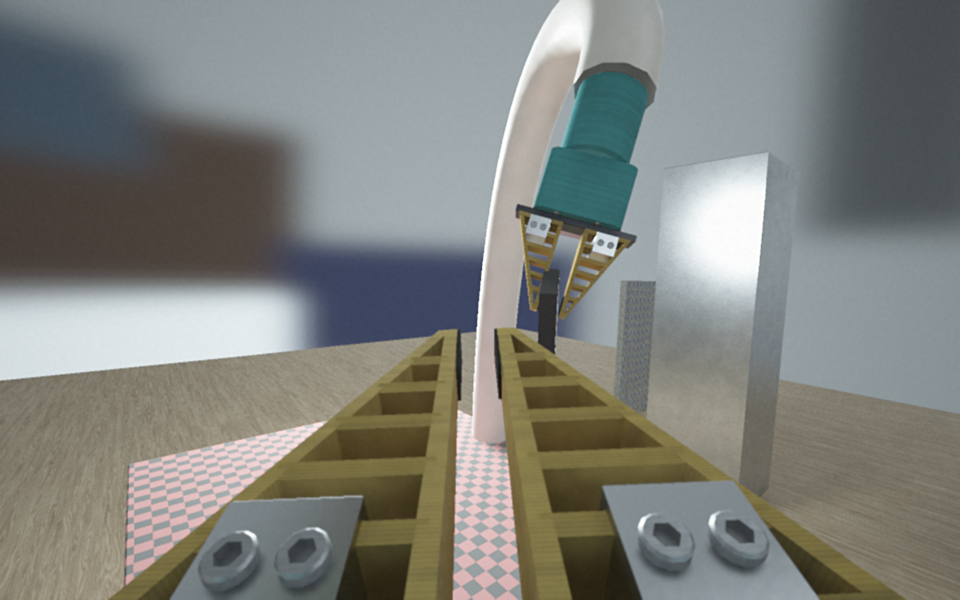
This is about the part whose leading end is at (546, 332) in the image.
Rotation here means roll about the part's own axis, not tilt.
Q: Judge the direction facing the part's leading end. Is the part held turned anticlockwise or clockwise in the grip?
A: anticlockwise
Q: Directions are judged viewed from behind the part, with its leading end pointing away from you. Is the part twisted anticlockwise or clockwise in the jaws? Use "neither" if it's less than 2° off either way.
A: clockwise
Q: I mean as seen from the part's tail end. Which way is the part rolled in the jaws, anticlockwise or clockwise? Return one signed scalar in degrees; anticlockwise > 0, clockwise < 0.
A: -14
